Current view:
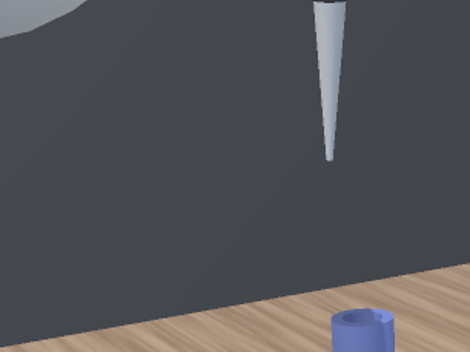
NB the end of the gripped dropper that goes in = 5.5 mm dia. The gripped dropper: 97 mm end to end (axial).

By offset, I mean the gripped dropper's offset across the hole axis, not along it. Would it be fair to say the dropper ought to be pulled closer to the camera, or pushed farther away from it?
pushed
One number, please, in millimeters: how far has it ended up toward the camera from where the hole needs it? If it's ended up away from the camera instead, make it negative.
+2.2 mm
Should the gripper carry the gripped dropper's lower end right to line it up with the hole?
Yes
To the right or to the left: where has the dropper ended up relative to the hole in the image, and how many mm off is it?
To the left, 4.6 mm
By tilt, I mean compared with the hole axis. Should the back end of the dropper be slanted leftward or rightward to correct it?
It should be slanted leftward.
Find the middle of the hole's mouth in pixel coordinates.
x=362, y=317
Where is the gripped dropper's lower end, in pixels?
x=329, y=159
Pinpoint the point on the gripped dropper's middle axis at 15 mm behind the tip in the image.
x=329, y=74
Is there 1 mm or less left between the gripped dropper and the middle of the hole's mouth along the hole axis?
No
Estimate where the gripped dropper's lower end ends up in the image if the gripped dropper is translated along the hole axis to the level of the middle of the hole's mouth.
x=337, y=321
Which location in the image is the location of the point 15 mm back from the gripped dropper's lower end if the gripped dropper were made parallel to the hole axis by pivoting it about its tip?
x=325, y=73
